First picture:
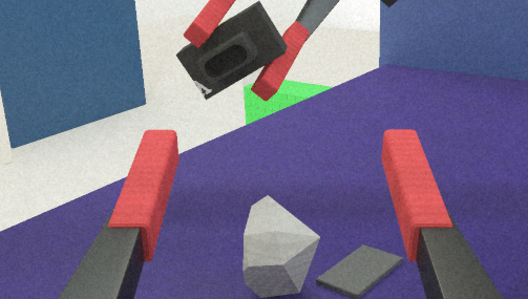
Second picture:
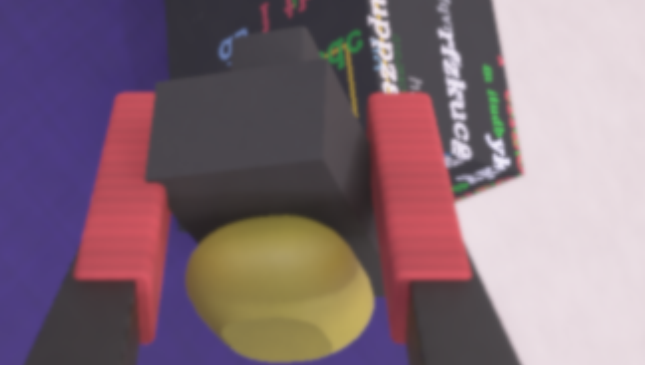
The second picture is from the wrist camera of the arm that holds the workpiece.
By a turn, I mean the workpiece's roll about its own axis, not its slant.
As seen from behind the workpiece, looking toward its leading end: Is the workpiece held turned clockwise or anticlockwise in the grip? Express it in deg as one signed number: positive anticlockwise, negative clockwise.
18.4

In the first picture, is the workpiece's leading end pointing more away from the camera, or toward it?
toward

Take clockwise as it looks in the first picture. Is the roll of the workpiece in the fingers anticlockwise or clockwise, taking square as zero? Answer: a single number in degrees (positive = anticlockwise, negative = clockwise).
-18.4

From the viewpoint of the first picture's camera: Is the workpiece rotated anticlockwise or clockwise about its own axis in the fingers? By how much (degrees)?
clockwise, 18.4°

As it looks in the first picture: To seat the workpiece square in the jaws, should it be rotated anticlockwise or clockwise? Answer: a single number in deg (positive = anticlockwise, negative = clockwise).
18.4
